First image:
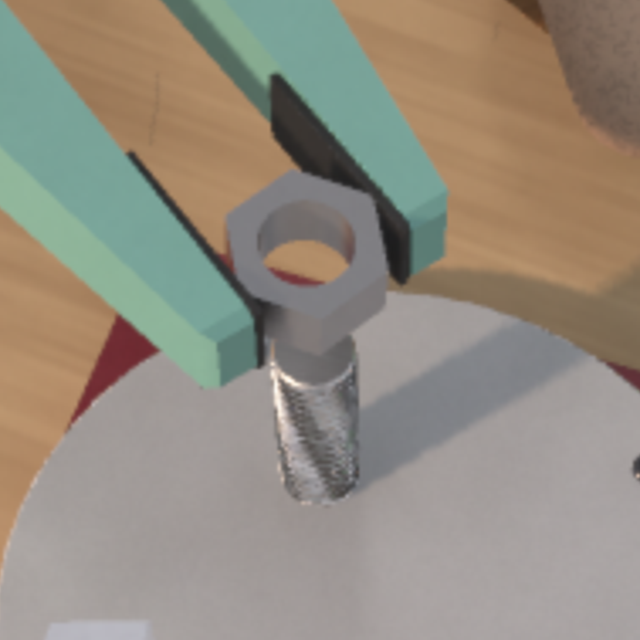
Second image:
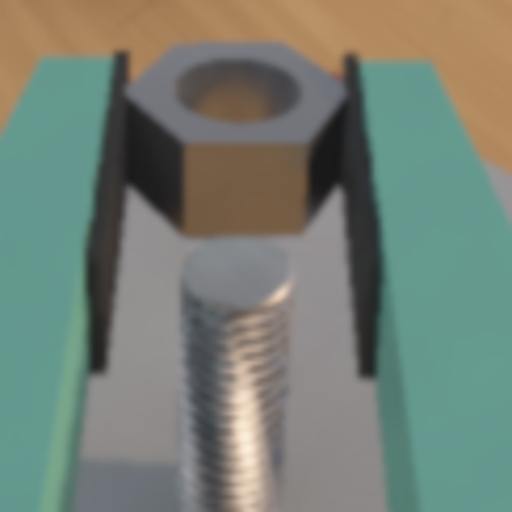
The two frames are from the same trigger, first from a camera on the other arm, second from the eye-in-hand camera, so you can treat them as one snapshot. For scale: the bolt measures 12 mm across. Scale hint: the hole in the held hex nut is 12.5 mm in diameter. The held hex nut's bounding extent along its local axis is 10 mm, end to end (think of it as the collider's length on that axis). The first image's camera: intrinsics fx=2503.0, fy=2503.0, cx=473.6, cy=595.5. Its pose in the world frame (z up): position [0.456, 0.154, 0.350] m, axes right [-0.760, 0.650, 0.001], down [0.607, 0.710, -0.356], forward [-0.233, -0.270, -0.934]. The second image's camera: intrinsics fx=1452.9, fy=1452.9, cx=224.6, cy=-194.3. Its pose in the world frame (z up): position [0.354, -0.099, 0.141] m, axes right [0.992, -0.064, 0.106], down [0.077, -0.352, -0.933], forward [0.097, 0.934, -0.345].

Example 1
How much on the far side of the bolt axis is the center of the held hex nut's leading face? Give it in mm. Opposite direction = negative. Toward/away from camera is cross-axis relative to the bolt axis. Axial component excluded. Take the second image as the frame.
-2.5
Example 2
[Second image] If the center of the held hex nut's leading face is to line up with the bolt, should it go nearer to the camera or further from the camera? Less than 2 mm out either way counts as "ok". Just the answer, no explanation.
further
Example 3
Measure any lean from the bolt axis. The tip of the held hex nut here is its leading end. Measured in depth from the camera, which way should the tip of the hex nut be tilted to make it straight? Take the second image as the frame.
Away from the camera
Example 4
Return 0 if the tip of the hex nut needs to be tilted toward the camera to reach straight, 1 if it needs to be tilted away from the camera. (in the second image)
1
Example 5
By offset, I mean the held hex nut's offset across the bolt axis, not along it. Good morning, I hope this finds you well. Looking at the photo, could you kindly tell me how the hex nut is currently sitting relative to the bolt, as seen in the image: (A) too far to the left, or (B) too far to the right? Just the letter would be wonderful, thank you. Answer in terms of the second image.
A
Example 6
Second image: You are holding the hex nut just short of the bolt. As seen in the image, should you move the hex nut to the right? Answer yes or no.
Yes
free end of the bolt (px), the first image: (313, 350)
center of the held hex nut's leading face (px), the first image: (305, 282)
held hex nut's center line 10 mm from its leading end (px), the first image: (306, 243)
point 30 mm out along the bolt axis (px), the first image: (306, 224)
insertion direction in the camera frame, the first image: [-0.03, 0.44, 0.90]
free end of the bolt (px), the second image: (238, 268)
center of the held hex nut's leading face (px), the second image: (234, 181)
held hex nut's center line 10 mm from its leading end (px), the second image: (237, 91)
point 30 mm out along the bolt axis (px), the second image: (249, 19)
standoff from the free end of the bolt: 13.0 mm
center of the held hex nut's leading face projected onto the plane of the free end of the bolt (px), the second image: (230, 285)
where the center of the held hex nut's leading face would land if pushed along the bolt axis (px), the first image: (308, 334)
